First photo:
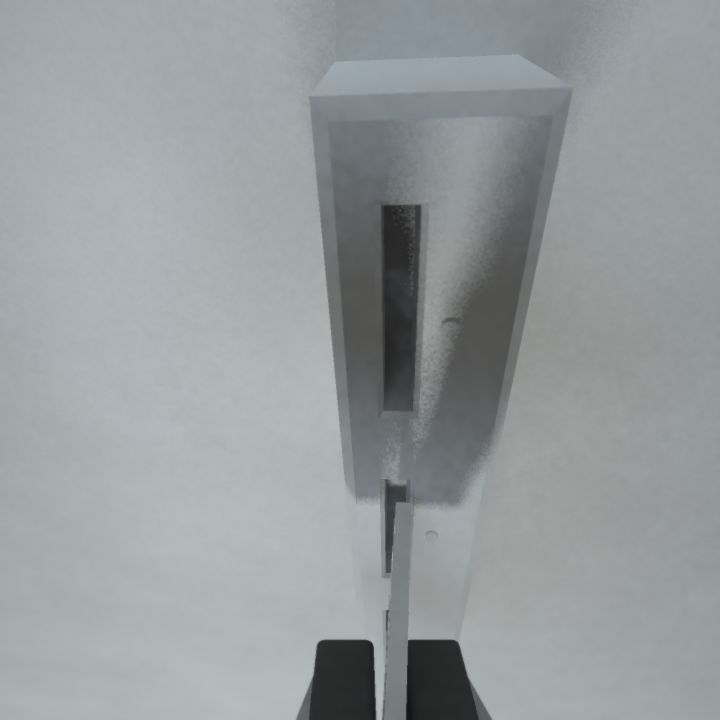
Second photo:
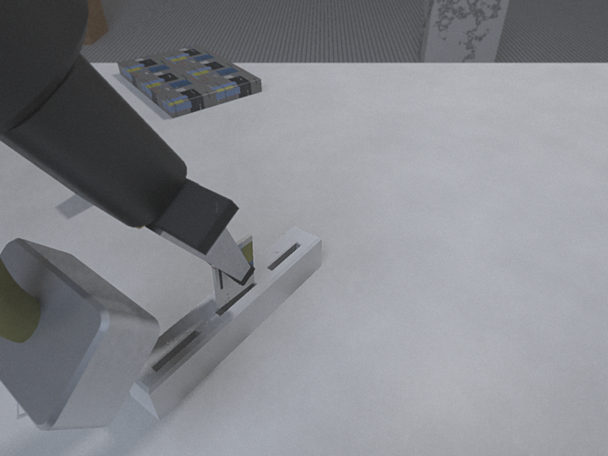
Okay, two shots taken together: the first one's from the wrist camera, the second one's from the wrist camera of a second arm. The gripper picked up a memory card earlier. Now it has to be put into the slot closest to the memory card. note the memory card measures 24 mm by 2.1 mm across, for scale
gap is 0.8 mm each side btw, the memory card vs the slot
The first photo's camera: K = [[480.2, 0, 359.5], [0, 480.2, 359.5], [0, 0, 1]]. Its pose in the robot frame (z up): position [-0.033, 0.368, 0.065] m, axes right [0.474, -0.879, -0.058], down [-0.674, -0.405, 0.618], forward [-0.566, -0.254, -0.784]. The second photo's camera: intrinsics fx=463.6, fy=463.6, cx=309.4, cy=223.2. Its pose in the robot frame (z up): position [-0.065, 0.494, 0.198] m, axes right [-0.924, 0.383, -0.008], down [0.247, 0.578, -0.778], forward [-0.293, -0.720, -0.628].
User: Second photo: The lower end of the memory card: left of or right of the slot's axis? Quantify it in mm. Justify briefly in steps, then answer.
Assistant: Leading end at [236, 293], slot at [235, 297]
Gap along the axis ≈ 1.7 mm
Pushed straight in, it lands at [236, 296]
Its miss has a component of 0.7 px right
Scale that way ≈ 2.02 px/mm
Offset = 0.7 / 2.02 = 0.3 mm
So: right, 0.3 mm

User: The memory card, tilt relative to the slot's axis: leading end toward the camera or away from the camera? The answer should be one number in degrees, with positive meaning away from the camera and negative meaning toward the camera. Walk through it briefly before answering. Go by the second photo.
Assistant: If it were straight, the memory card would be seen about 43° from end-on
It's seen about 42° from end-on
Its back end leans 43 - 42 = 1° toward the camera, so its leading end points away from the camera
So: 1

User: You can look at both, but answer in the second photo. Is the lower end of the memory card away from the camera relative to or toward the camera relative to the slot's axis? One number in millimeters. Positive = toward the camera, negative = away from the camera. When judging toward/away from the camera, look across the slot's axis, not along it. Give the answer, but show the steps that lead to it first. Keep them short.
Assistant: The second photo: leading end at [236, 293], slot at [235, 297]
The first photo: leading end at [399, 547], slot at [396, 534]
Let g be the gap along the axis, d the offset away from the second photo's camera, and s the offset to the right in the second photo
s ≈ 0.3 mm
In the second photo it looks 1.7 mm out along the axis: 0.68 g + 0.73 d = 1.7
In the first photo it looks 0.4 mm across the axis (right is positive): 0.77 d - 0.64 s = 0.4
Solving: g = 1.7 mm, d = 0.8 mm
So: -0.8

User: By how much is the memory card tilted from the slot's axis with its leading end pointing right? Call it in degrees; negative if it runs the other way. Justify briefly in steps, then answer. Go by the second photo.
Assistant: Leading end at [236, 293]
10 mm back along its center line: [234, 280]
If it were straight, that would be at [233, 280]
The difference has a component of 1.0 px right
At about 2.08 px/mm, that's 1.0 / 2.08 = 0.5 mm
Its back end leans asin(0.5 / 10) = 3° that way, so its leading end points left
So: -3

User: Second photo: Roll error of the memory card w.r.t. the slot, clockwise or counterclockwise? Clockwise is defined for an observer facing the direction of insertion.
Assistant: clockwise

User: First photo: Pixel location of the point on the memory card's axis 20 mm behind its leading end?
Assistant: [392, 702]

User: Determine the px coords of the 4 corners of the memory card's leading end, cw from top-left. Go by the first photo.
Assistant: [396, 500], [411, 502], [402, 585], [389, 584]

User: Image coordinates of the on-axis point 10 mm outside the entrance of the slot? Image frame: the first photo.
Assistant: [396, 600]

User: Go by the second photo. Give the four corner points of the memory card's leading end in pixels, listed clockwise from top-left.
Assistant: [216, 306], [251, 279], [254, 281], [219, 309]

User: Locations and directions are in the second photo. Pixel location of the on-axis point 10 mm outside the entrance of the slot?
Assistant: [233, 283]

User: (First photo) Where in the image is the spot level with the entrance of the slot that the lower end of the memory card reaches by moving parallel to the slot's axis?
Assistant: [399, 537]

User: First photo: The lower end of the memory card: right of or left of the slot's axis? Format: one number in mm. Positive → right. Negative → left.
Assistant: 0.4

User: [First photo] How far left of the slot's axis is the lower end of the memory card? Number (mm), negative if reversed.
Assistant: -0.4
